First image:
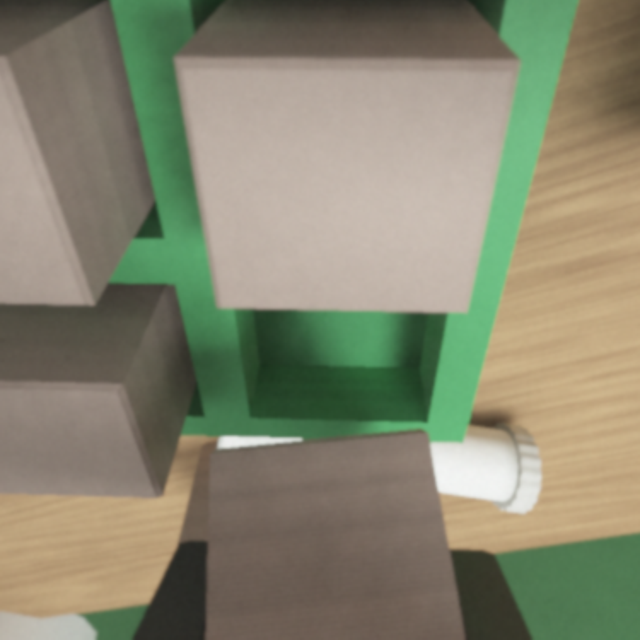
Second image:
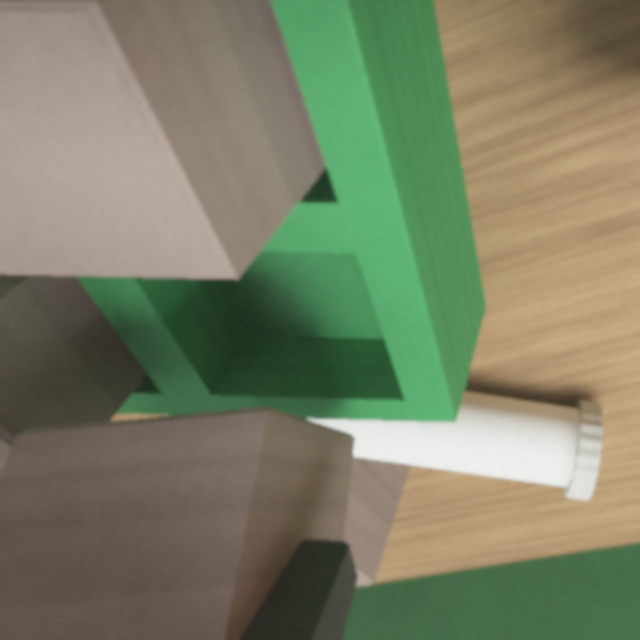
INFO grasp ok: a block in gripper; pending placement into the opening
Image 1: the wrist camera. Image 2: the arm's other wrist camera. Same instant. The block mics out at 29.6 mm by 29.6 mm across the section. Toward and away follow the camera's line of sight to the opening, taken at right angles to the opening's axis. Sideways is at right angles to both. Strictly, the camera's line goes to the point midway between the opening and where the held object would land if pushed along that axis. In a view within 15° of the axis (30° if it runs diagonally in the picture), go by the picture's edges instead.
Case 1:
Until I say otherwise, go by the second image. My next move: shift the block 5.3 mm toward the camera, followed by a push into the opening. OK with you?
Not yet. Tilt the block's rear end 20° left and 16° toward the camera, pivoting on its leading end. Then make that move, and push it straight in.
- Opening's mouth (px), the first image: [339, 361]
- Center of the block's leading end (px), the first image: [320, 450]
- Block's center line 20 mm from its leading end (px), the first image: [332, 604]
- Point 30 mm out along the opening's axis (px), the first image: [337, 543]
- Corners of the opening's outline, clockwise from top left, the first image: [230, 284], [452, 289], [428, 422], [249, 418]
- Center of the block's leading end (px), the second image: [215, 431]
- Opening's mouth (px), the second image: [275, 332]
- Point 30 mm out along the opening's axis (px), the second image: [146, 533]
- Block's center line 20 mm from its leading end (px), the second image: [175, 600]
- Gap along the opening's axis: 14.4 mm
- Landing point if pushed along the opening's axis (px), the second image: [266, 350]
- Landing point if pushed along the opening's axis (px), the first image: [323, 377]
